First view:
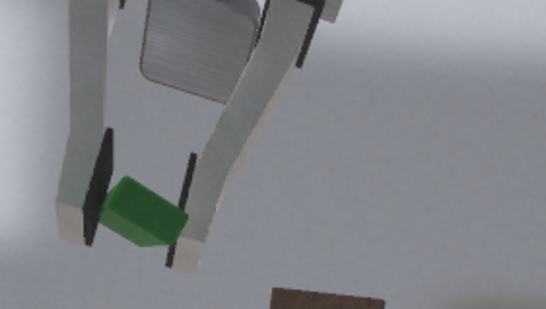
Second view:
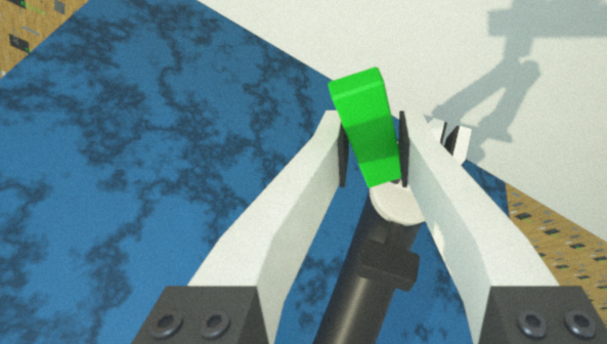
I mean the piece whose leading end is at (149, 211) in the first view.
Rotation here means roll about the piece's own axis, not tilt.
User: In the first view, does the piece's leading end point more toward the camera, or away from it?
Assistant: Toward

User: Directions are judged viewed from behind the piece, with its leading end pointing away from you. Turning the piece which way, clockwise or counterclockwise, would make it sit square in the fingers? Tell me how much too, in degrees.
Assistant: Clockwise, 16°

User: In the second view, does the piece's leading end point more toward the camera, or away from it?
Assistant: Away
